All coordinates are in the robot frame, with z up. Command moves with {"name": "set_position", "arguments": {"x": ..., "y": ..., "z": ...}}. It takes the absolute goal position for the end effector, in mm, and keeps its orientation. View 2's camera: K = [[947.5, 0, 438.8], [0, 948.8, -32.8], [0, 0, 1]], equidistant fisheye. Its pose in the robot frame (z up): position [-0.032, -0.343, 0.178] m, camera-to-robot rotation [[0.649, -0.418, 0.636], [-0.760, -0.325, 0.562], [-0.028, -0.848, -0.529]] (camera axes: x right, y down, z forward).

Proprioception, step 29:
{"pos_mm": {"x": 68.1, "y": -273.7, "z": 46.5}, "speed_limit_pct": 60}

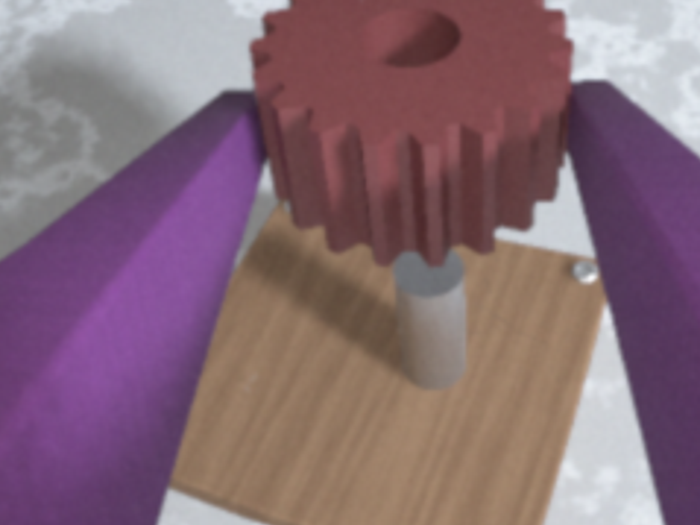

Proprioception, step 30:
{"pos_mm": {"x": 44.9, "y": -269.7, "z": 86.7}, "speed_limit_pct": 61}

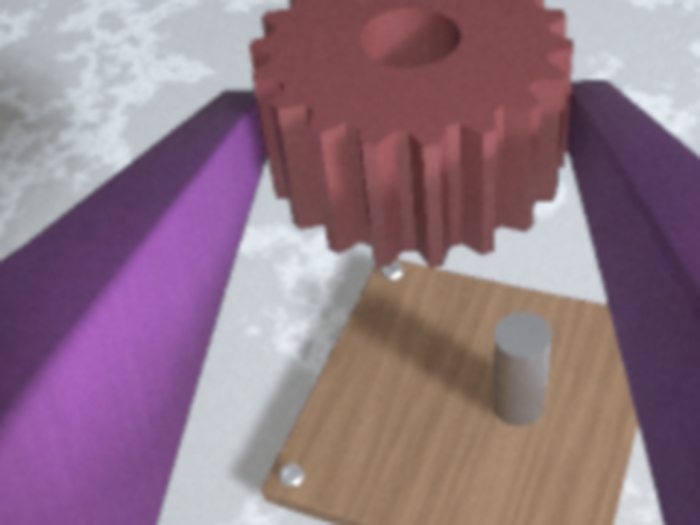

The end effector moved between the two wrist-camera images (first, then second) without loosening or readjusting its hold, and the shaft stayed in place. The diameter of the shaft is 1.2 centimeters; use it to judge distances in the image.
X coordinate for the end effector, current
44.9
